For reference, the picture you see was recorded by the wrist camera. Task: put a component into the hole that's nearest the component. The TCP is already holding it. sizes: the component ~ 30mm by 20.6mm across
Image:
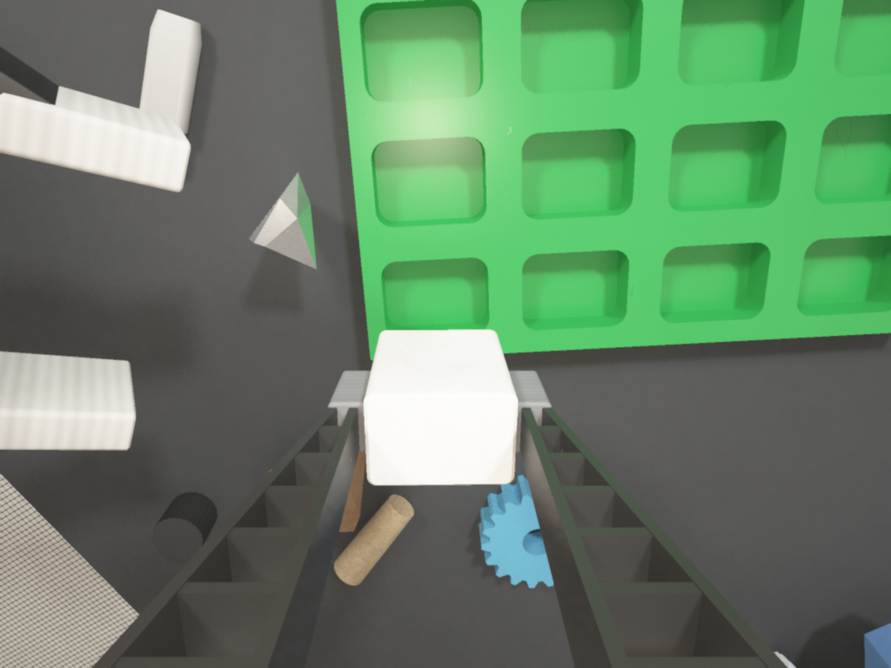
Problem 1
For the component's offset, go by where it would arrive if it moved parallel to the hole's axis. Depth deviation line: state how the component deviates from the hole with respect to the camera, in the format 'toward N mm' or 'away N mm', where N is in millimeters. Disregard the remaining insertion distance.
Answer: away 1.0 mm

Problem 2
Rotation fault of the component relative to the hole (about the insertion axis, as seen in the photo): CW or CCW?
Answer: CW
